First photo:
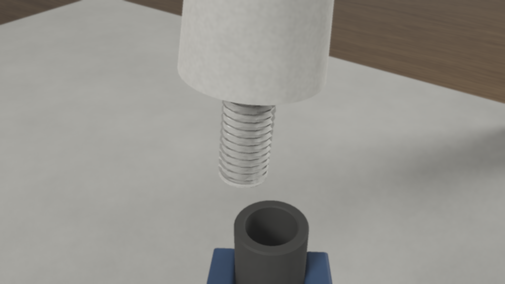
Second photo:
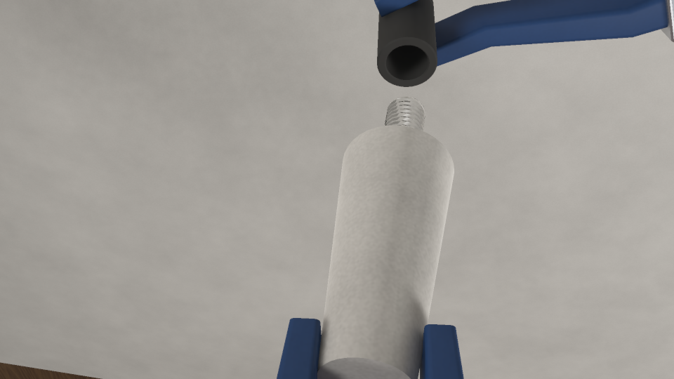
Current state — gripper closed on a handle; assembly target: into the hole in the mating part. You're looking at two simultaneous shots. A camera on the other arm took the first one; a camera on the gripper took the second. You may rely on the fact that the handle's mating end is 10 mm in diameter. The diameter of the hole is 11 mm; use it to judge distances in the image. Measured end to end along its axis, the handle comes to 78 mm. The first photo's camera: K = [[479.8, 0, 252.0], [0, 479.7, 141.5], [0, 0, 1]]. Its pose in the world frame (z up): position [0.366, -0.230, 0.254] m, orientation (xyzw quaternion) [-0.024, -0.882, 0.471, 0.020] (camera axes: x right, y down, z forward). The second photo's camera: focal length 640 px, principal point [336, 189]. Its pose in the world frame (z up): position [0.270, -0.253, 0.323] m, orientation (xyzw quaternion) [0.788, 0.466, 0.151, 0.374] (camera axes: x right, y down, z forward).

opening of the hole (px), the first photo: [271, 224]
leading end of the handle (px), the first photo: [242, 173]
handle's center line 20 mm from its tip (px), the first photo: [251, 82]
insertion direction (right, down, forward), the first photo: [0.00, 0.81, 0.59]
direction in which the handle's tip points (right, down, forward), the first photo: [-0.09, 0.84, 0.53]
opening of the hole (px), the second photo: [407, 63]
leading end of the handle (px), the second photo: [406, 111]
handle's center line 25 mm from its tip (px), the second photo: [396, 176]
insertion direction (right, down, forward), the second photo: [0.07, -0.73, 0.68]
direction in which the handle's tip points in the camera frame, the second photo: [0.17, -0.69, 0.71]
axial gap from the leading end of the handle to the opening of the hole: 11.5 mm
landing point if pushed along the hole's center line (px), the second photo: [406, 83]
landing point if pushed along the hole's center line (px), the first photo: [243, 215]

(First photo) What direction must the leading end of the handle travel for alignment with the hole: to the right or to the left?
right

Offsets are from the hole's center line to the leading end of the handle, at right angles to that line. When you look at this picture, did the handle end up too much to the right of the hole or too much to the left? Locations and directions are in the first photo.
left

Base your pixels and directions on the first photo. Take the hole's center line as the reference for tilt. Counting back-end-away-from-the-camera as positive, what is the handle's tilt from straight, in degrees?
4 degrees

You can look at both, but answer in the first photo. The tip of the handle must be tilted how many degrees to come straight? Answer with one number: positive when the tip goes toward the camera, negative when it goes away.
-4°

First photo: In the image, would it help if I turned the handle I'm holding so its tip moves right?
Yes

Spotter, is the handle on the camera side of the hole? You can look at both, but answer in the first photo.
No
